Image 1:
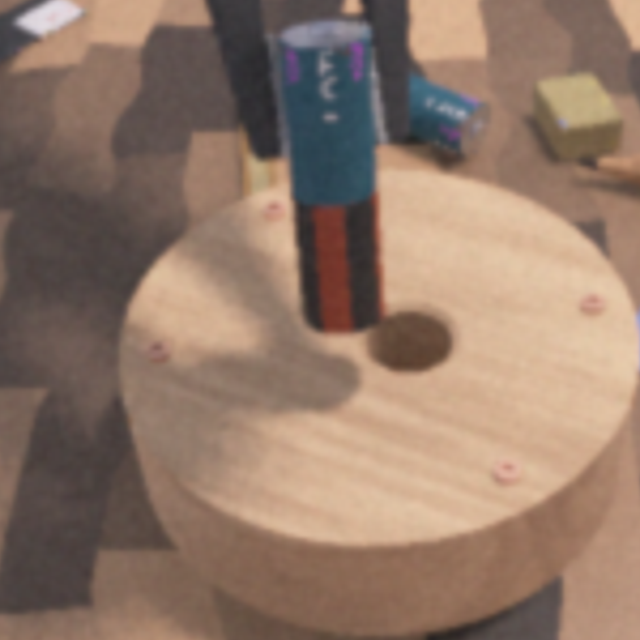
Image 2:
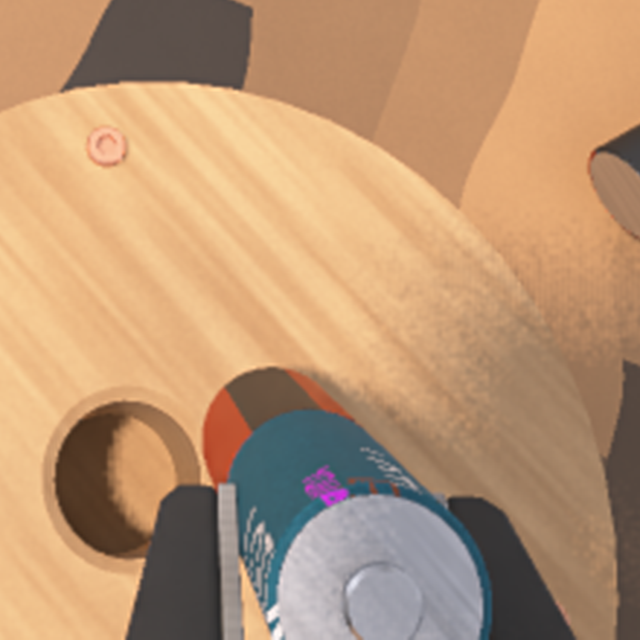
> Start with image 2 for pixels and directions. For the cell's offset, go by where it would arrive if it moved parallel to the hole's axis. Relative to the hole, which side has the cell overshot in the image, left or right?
Right
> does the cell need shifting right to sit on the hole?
no
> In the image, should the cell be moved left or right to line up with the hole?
Left
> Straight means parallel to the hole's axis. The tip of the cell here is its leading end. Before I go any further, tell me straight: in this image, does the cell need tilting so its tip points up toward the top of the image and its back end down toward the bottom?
No
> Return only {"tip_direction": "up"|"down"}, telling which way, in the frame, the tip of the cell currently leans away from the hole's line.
{"tip_direction": "up"}
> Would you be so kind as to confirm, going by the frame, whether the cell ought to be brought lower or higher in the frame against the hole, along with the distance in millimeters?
Lower, 3.2 mm
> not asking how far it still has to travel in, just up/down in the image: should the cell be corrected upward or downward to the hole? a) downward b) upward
a
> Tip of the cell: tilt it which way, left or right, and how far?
4° to the left
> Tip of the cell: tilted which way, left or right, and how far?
4° to the right
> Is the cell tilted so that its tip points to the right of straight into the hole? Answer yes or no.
yes
